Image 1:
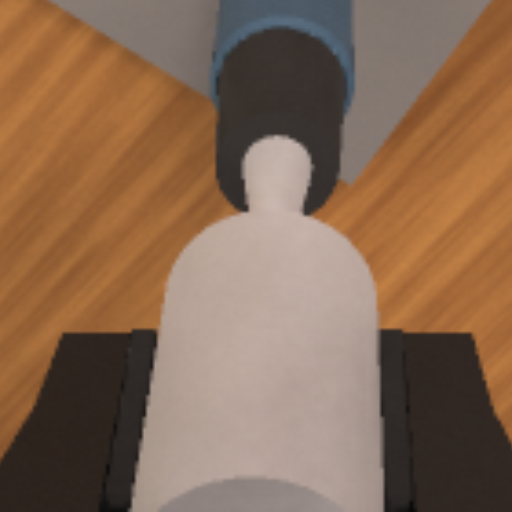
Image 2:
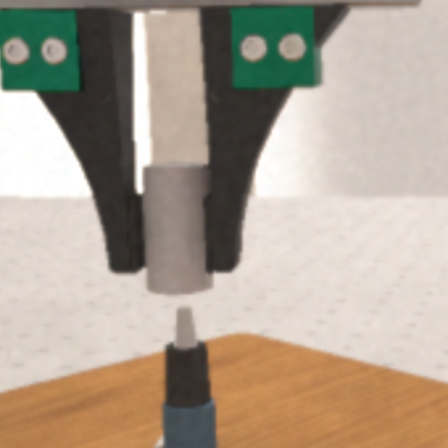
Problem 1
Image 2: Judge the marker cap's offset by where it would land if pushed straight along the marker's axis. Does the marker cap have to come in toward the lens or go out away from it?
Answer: out
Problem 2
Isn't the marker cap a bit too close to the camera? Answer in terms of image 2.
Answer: Yes
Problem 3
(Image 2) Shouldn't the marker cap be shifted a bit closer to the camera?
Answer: No
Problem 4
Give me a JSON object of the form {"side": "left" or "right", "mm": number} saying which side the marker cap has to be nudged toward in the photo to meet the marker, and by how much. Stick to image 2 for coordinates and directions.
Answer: {"side": "right", "mm": 1}
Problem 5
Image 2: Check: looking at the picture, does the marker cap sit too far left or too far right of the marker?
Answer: Too far left
